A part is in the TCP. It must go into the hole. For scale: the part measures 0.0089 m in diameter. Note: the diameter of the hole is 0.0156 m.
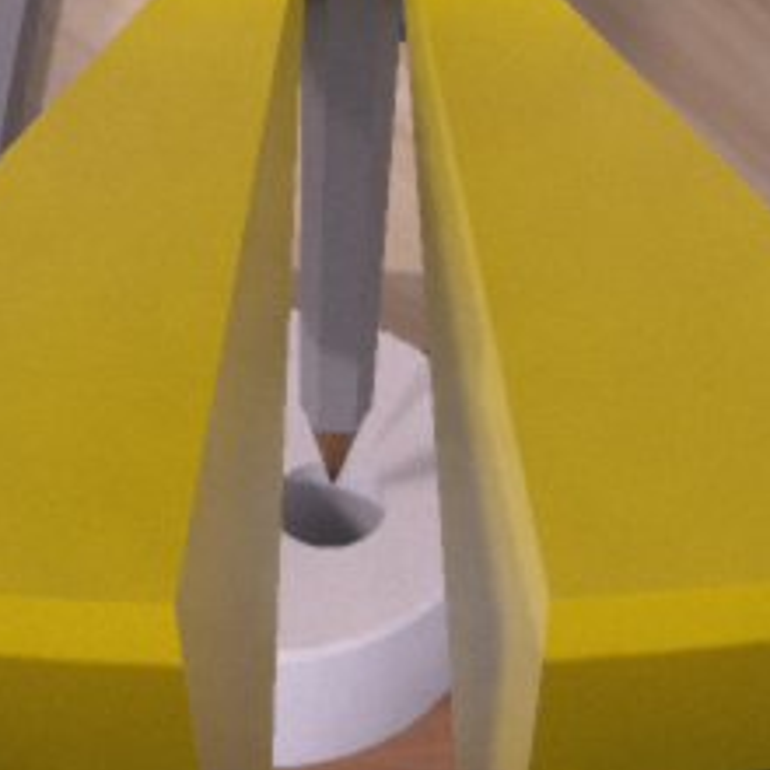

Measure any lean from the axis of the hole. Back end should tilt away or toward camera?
away
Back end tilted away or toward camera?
toward
